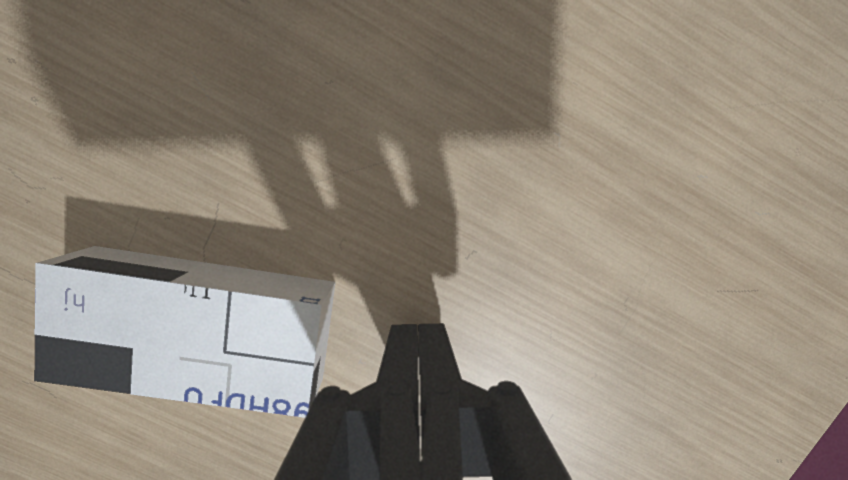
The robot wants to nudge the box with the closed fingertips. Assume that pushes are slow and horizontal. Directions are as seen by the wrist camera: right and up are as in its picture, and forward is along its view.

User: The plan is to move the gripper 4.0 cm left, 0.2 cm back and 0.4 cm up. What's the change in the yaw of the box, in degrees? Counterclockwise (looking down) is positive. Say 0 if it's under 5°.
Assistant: 0
